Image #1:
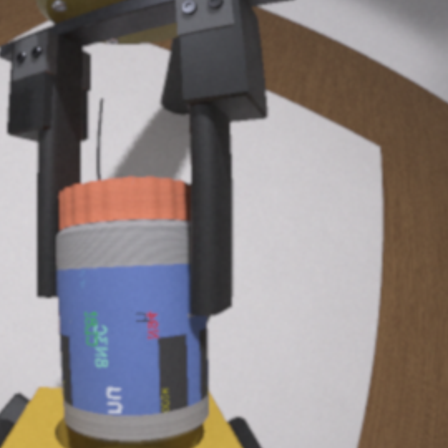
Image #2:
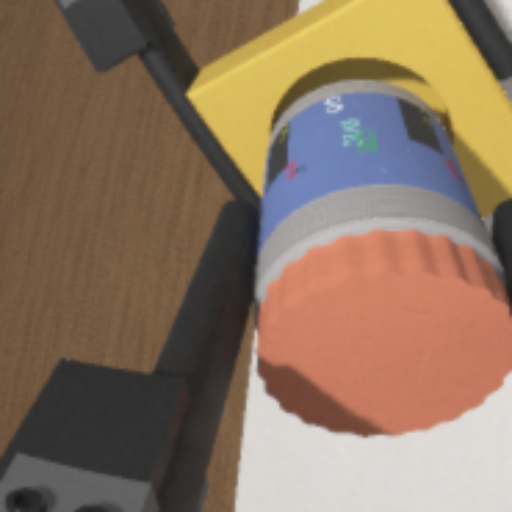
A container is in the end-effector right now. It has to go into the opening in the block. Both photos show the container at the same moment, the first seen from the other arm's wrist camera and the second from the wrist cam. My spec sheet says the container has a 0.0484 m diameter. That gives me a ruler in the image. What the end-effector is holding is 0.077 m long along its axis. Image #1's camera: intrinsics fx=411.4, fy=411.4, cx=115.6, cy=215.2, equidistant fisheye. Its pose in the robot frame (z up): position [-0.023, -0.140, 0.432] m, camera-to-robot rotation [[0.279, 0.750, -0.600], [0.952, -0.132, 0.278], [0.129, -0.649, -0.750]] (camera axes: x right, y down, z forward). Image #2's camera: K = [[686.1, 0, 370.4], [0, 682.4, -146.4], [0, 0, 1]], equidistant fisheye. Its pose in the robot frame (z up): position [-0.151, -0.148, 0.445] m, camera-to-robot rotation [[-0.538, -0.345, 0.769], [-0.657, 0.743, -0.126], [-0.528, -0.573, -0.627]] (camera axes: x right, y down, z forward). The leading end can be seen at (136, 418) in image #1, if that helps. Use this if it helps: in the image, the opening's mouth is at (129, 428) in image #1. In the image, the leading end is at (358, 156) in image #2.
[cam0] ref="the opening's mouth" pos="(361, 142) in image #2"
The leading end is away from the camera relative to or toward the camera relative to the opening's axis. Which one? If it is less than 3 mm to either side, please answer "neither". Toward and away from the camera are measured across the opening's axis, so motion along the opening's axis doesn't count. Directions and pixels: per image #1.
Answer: neither
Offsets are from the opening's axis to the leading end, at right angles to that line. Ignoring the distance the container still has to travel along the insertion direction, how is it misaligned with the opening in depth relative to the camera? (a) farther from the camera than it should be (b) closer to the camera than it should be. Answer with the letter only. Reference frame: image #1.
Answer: a
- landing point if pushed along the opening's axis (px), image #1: (136, 425)
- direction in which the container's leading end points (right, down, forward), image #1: [0.04, 0.99, -0.15]
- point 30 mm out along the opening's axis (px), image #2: (362, 197)
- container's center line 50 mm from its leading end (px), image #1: (131, 273)
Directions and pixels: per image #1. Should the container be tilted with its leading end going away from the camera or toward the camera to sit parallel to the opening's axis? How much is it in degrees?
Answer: away, 4.9 degrees
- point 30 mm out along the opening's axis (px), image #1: (129, 344)
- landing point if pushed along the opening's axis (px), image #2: (358, 152)
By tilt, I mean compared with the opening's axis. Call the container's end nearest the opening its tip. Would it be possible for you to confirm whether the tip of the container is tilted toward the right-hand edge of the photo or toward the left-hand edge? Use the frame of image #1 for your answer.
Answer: It is tilted toward the right-hand edge.
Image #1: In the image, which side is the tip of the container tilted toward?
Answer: Right
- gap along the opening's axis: 2.8 mm
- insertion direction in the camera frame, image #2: [-0.02, -0.03, 1.00]
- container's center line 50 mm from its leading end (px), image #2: (376, 273)
